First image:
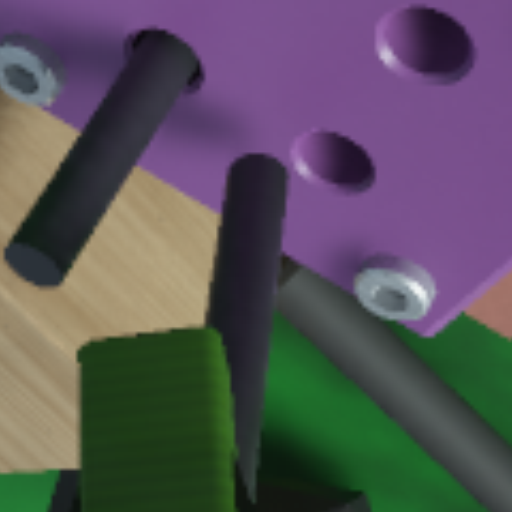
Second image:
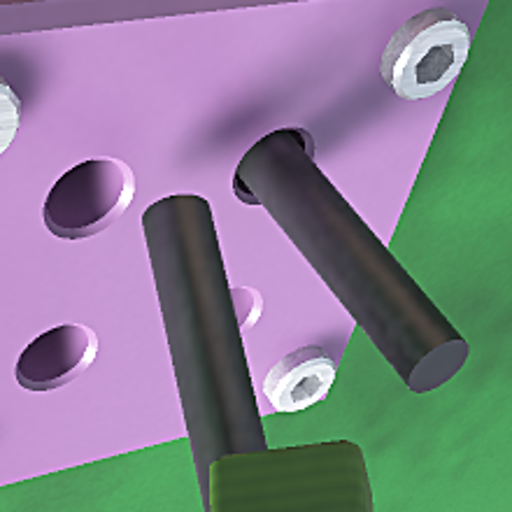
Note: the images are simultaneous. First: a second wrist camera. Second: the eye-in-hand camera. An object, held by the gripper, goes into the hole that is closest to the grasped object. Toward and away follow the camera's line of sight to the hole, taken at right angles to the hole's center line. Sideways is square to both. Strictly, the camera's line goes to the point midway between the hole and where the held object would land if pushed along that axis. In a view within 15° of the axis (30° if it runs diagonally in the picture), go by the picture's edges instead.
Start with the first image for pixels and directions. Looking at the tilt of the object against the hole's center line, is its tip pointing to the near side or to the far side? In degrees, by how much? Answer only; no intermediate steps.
14.5 deg to the far side
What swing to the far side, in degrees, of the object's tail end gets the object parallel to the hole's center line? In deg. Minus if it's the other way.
14.5
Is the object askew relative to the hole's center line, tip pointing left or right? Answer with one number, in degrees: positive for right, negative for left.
-14.6
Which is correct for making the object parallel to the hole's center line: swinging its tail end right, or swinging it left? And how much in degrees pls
14.6 deg left
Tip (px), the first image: (257, 177)
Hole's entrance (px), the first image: (332, 163)
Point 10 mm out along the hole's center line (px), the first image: (274, 271)
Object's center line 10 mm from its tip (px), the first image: (244, 279)
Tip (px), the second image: (175, 215)
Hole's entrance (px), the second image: (89, 199)
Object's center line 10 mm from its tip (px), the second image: (208, 359)
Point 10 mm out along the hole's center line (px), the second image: (166, 308)
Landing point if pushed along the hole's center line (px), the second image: (148, 178)
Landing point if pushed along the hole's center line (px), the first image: (278, 140)
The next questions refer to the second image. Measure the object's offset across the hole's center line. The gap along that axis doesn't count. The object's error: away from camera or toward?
Away from the camera.
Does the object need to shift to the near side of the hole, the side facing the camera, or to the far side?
near
